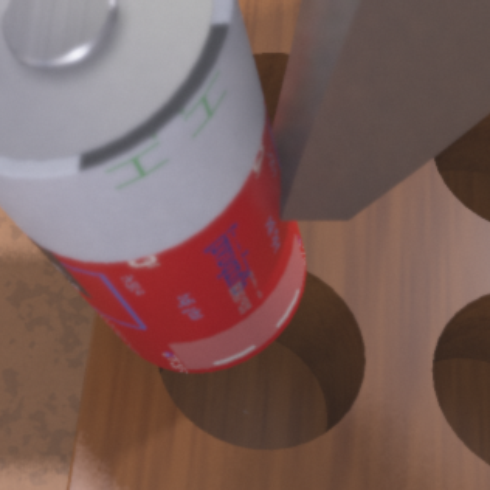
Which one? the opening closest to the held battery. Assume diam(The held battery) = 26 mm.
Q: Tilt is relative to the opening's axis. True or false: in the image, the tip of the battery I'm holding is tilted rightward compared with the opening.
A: True

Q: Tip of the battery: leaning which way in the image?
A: Right

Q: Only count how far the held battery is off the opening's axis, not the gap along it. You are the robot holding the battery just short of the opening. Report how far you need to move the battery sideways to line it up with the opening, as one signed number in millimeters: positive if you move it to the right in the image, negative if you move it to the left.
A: +9 mm

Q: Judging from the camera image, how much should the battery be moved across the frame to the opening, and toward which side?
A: 9 mm toward the right

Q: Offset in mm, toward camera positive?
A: -6 mm

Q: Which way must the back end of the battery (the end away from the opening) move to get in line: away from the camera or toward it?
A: Away from the camera

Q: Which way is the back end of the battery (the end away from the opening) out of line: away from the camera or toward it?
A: Toward it
